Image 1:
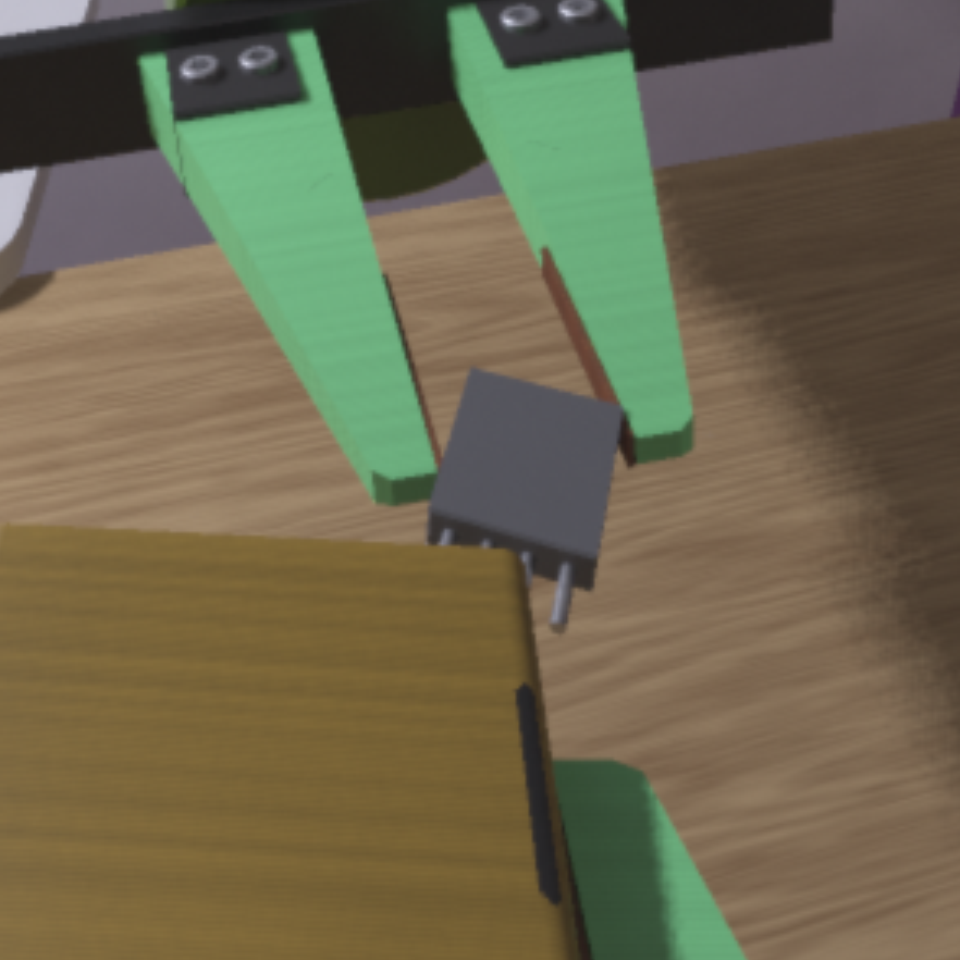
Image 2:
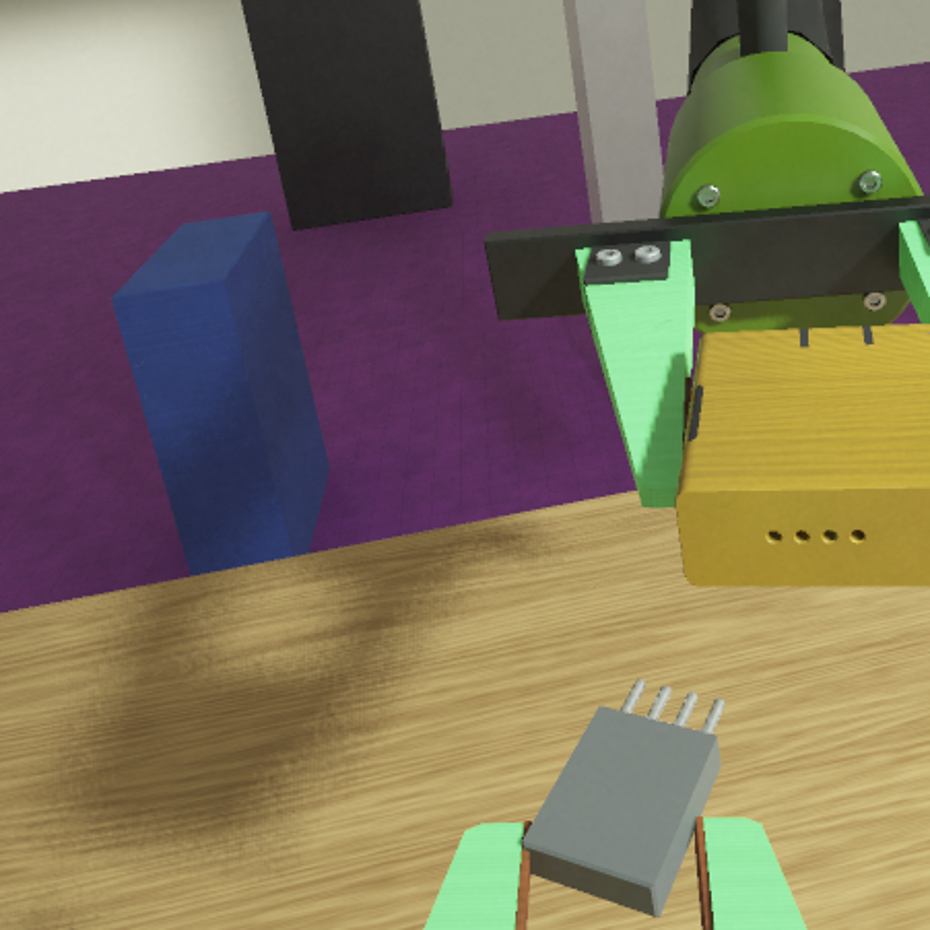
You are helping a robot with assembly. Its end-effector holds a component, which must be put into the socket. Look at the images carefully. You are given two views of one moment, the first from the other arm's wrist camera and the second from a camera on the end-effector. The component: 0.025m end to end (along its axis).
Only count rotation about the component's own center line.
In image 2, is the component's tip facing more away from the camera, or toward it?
away
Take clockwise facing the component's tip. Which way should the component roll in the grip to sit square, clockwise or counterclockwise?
counterclockwise
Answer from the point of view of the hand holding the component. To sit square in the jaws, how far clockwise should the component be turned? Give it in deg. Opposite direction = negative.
8
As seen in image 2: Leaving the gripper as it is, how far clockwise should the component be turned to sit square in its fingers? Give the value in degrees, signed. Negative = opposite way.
8
